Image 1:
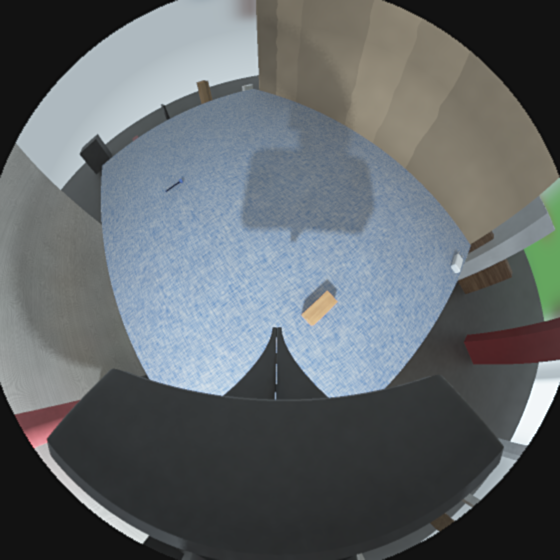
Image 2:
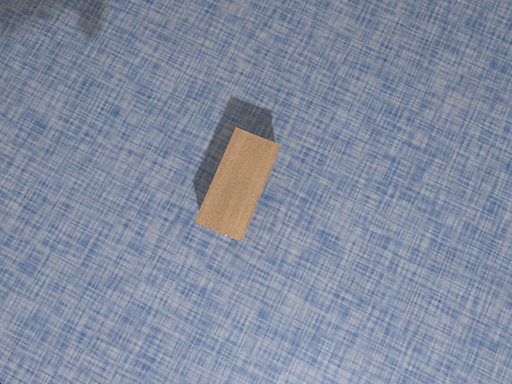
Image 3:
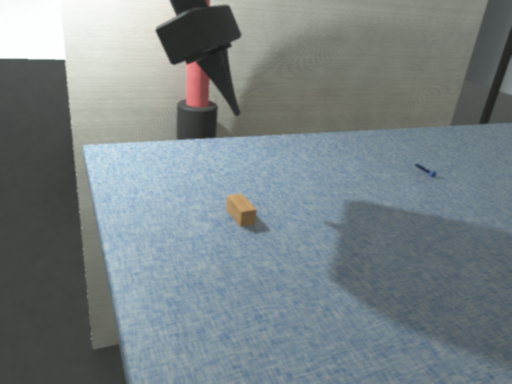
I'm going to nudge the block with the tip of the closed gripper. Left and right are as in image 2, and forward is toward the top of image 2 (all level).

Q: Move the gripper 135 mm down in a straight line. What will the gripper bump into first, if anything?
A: The table
